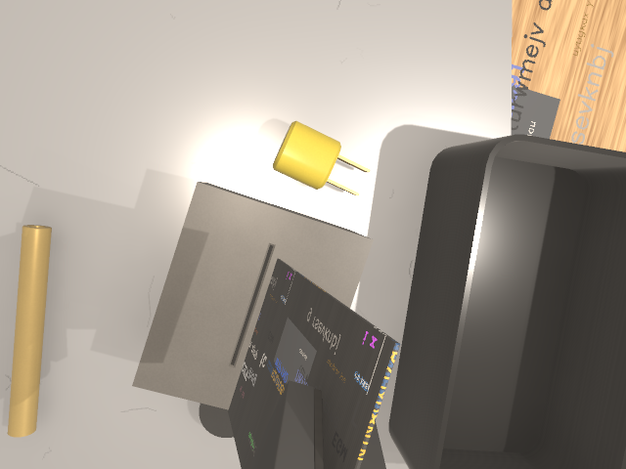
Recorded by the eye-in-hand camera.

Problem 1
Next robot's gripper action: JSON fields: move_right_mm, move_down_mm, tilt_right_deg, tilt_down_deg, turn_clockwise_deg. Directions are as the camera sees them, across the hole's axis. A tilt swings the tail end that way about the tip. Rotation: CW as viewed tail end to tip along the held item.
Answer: {"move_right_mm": -0.3, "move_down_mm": 1.2, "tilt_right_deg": -9, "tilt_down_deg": 0, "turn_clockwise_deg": 0}

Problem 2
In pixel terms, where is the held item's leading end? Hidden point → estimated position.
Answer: [253, 335]

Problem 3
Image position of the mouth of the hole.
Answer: [251, 306]

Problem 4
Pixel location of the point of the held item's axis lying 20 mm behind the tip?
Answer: [265, 356]

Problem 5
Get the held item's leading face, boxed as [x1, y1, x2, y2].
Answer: [229, 262, 278, 407]

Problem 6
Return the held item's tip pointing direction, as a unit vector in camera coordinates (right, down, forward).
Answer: [-0.29, -0.10, 0.95]

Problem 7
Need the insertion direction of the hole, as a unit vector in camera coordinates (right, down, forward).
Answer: [-0.14, -0.10, 0.99]

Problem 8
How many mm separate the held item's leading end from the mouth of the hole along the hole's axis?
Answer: Hard to tell from nearly end-on: roughly 34 to 55 mm. A side view would settle it.

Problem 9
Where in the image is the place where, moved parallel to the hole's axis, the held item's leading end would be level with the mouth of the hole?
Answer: [252, 303]

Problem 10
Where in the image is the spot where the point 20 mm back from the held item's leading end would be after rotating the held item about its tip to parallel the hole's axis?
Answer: [254, 357]
